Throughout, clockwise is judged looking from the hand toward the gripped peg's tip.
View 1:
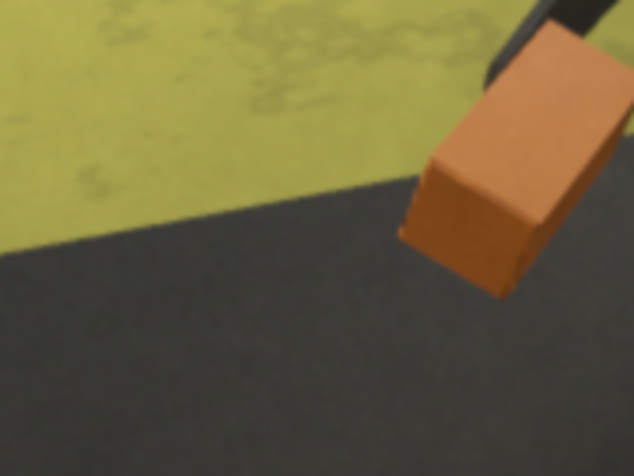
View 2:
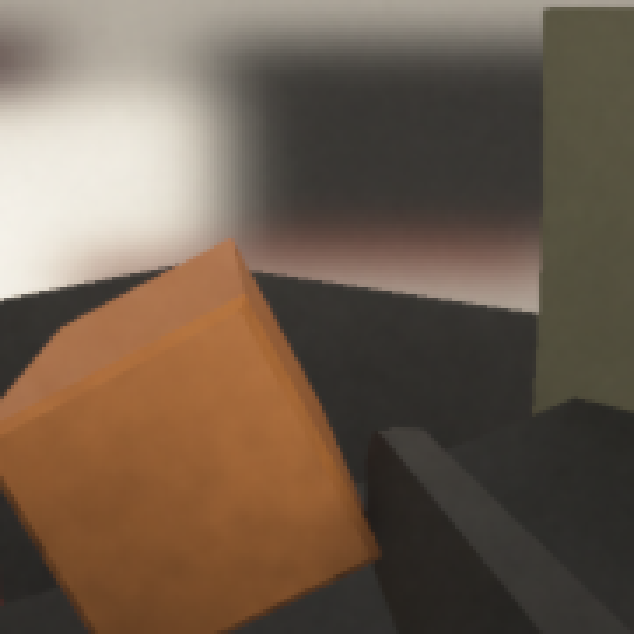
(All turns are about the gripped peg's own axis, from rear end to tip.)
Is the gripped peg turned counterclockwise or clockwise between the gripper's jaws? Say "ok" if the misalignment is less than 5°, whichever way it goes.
Counterclockwise
